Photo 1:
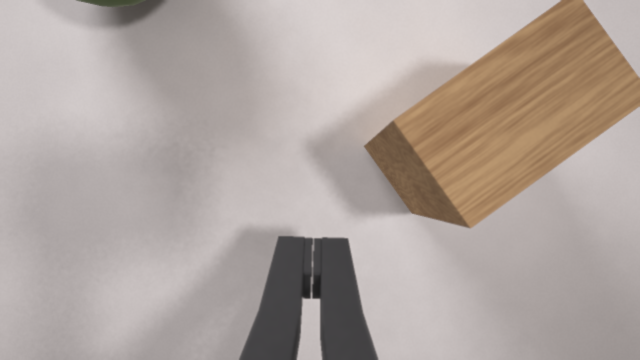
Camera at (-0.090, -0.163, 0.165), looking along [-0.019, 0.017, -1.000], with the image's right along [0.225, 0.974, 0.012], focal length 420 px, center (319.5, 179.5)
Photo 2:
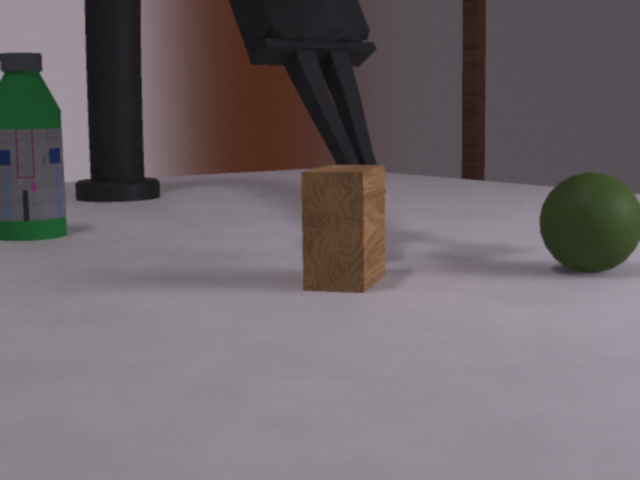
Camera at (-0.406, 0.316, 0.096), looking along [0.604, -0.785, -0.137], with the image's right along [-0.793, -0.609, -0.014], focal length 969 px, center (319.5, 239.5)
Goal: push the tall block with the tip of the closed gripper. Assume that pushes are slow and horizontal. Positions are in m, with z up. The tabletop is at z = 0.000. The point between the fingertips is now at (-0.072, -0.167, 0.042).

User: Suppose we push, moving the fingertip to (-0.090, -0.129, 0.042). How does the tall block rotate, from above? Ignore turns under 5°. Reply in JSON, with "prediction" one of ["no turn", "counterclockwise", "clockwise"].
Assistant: {"prediction": "no turn"}
